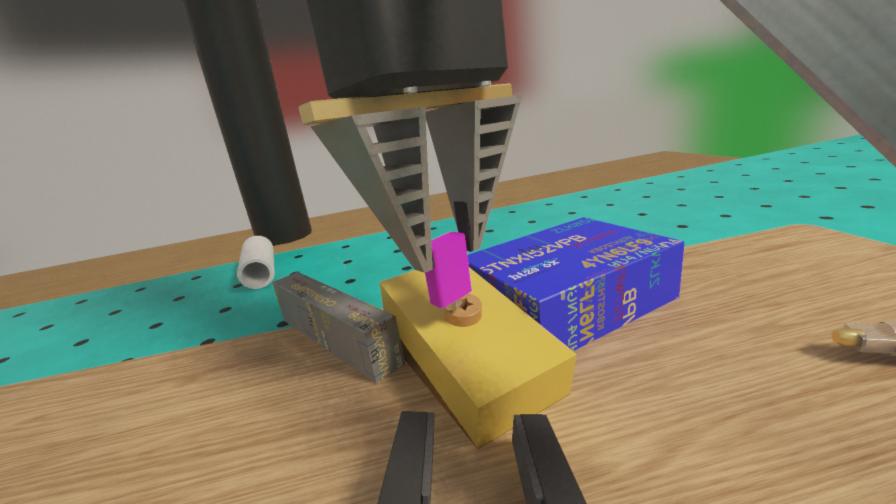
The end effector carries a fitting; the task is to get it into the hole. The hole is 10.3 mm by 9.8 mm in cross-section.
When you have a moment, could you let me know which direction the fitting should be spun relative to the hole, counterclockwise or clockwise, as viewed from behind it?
Clockwise

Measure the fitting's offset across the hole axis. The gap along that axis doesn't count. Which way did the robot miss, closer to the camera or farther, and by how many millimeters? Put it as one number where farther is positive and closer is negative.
-5 mm

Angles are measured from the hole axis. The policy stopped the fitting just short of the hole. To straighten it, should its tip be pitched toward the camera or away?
Its tip should be pitched away from the camera.

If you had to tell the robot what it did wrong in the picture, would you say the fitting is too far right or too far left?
I'd say it's too far left.

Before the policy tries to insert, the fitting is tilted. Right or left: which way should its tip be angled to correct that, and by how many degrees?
Left, 6 degrees

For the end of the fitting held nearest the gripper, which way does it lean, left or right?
left

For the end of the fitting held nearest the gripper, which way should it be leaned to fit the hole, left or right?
right
